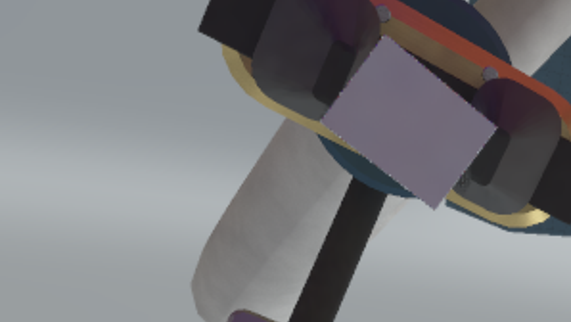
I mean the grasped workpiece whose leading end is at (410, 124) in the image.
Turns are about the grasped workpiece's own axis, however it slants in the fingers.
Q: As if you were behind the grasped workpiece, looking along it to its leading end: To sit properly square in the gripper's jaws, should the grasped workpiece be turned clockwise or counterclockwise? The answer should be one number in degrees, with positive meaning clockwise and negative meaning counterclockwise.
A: 12
